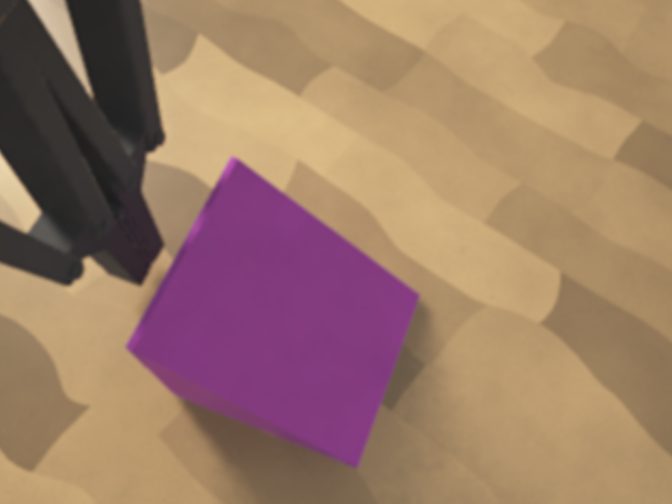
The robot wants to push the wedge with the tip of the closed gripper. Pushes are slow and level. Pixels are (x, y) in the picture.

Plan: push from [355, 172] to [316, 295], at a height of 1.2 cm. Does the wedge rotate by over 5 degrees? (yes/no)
yes
